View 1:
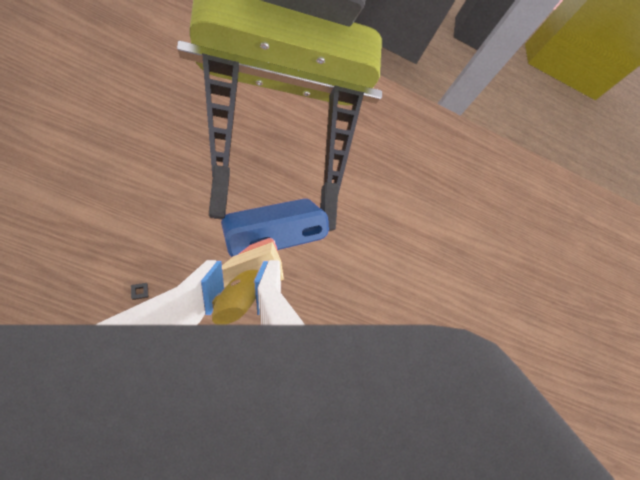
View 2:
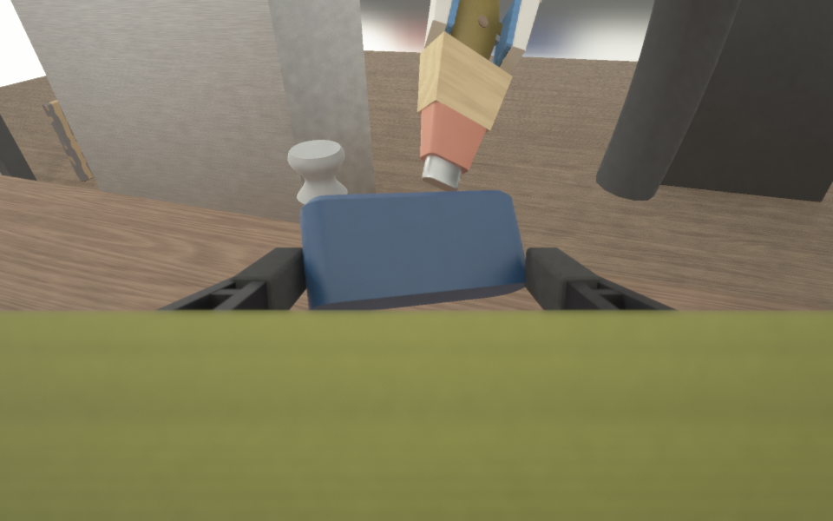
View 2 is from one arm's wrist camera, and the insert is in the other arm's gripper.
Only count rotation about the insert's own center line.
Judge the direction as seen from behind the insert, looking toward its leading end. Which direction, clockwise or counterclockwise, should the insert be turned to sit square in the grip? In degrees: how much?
Clockwise, 21°

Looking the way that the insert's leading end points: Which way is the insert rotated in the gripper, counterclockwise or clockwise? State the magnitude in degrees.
Counterclockwise, 21°

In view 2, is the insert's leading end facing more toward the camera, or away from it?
Toward
